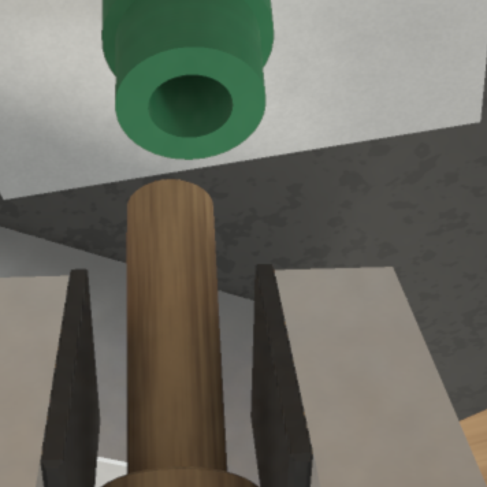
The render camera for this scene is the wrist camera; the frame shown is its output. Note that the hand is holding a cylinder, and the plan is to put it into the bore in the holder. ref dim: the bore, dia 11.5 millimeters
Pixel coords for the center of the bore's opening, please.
[190, 107]

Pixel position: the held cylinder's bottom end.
[169, 205]

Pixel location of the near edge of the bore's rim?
[189, 74]

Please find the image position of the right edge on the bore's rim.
[232, 105]

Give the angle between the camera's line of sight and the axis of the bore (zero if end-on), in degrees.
44

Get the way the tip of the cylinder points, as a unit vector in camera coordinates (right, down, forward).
[-0.02, -0.87, 0.49]

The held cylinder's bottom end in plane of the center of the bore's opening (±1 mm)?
No

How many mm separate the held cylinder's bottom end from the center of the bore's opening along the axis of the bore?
16.9 mm

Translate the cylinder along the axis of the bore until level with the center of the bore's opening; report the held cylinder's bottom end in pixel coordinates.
[167, 108]

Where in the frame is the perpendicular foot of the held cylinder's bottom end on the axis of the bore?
[194, 204]

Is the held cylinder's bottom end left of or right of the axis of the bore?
Left

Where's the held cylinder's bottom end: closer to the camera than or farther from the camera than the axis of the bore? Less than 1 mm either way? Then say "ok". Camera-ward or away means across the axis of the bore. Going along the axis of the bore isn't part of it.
ok
